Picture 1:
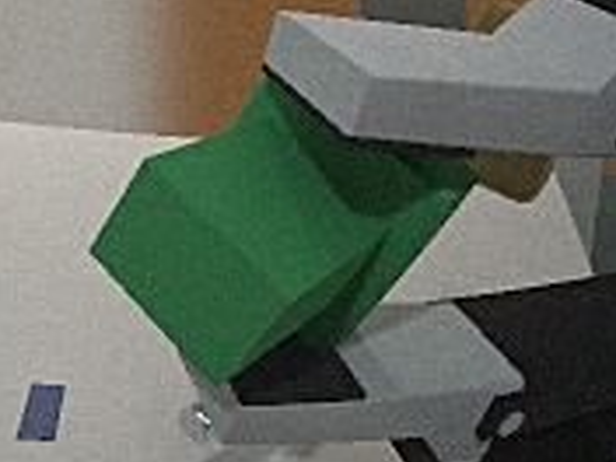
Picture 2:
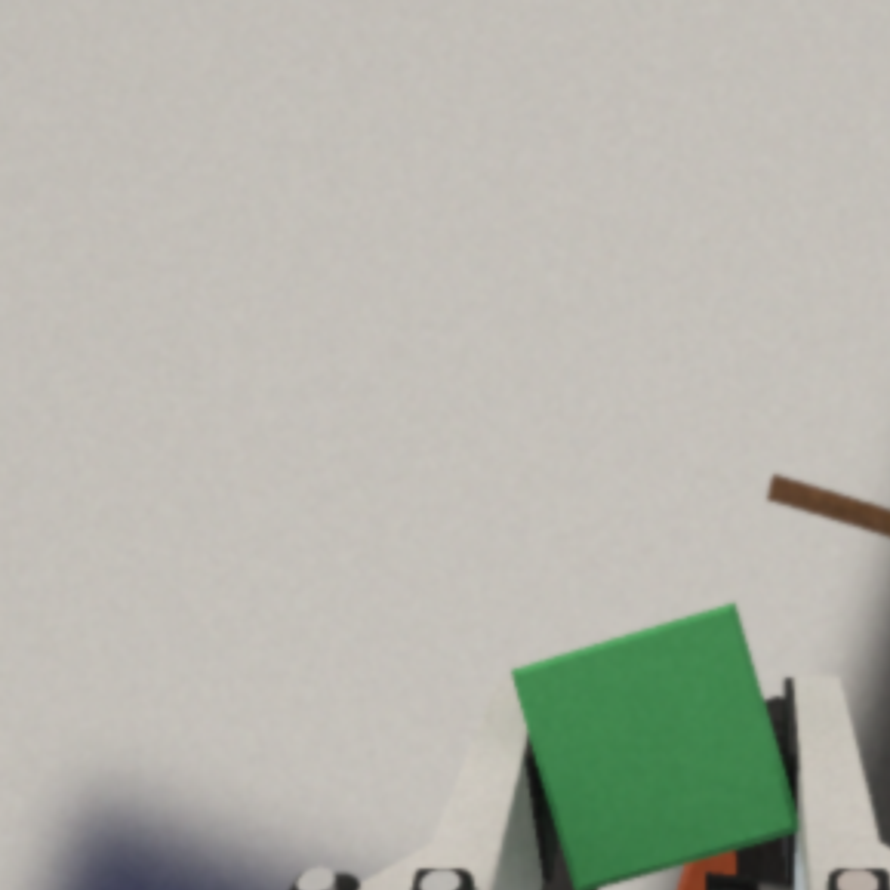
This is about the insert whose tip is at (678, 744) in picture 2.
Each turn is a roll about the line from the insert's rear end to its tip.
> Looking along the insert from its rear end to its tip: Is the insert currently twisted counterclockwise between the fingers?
Yes
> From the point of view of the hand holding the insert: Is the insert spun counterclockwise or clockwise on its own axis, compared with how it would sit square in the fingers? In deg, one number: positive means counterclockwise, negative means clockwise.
16
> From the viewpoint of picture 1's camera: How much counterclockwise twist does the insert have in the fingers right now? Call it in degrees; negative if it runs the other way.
-16
